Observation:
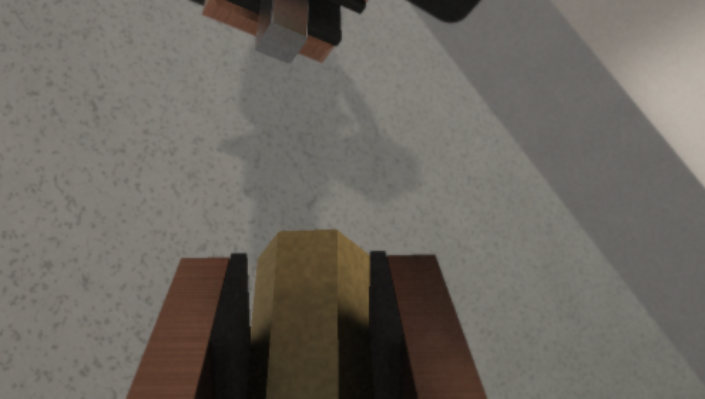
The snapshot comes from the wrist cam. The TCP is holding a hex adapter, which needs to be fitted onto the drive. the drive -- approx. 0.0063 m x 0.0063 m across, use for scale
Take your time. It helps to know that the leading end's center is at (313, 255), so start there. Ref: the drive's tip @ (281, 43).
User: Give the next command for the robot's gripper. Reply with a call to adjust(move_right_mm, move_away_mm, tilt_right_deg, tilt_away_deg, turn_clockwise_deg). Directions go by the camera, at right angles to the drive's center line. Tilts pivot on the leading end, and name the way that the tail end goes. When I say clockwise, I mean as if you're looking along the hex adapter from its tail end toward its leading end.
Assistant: adjust(-5.9, -13.5, 1, -1, 4)
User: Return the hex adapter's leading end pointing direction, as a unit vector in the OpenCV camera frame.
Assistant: [0.02, -0.68, 0.73]
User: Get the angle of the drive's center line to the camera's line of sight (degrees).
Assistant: 40
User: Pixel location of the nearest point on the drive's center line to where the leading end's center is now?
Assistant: (269, 193)
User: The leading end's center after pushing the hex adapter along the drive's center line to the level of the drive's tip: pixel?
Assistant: (314, 106)
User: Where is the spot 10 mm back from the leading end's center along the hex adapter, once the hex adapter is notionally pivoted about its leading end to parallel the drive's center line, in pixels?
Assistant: (312, 328)
